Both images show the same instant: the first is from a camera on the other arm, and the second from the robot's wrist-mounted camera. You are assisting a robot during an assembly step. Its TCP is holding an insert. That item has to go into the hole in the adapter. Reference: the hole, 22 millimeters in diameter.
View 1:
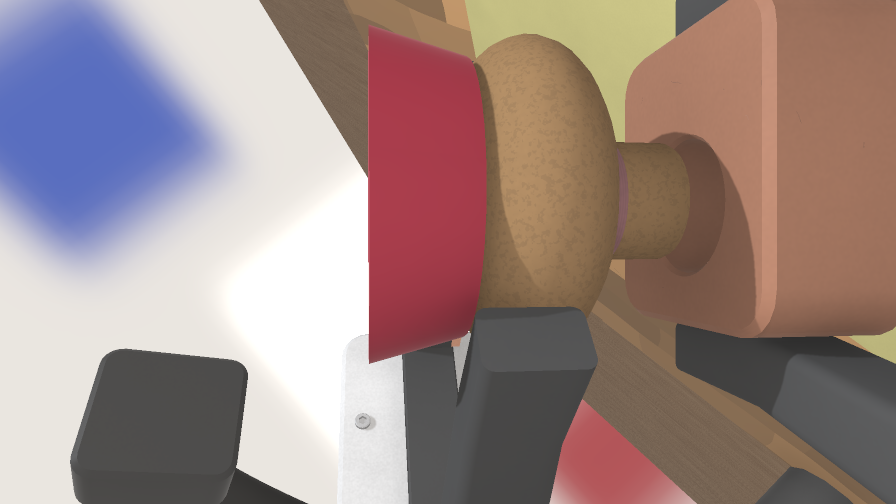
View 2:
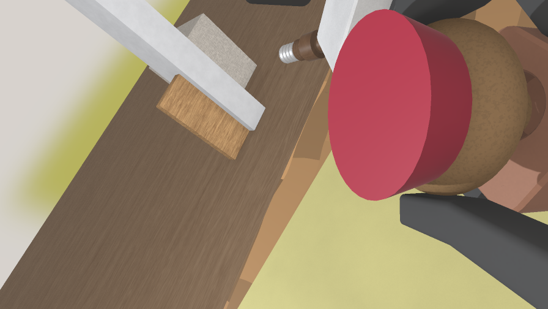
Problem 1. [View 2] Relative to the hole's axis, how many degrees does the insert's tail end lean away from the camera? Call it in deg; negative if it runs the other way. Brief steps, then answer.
Tip at (503, 110)
30 mm back along its center line: (423, 109)
If it were straight, that would be at (423, 109)
The difference has a component of 0.0 px farther from the camera
At about 2.31 px/mm, that's 0.0 / 2.31 = 0.0 mm
Its tail end leans asin(0.0 / 30) = 0° that way
Final answer: 0

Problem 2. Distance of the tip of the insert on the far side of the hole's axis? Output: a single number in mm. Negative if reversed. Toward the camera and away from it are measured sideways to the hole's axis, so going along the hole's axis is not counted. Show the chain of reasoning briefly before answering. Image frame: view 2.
View 2: tip at (503, 110), hole at (509, 105)
View 1: tip at (660, 201), hole at (683, 206)
Let g be the gap along the axis, d the offset away from view 2's camera, and s the offset downward in view 2
s ≈ 1.6 mm
In view 2 it looks 1.3 mm out along the axis: 0.65 g + 0.76 d - 0.01 s = 1.3
In view 1 it looks 3.5 mm out along the axis: 0.87 g - 0.39 d + 0.3 s = 3.5
Solving: g = 3.1 mm, d = -0.9 mm
Final answer: -0.9

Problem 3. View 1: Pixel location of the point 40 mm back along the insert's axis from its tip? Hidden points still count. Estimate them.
(423, 199)

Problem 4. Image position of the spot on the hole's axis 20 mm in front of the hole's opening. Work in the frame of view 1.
(566, 204)

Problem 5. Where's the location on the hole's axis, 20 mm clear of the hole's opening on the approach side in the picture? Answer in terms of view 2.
(458, 104)

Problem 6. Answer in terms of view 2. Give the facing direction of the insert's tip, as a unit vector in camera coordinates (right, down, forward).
[0.96, -0.02, 0.28]

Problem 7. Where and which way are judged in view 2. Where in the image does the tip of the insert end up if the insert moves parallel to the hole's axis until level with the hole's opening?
(511, 111)

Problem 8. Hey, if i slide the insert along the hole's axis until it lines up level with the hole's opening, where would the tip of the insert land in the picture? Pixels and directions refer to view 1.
(677, 201)

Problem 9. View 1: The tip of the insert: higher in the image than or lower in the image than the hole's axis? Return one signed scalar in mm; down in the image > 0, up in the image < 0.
-0.7
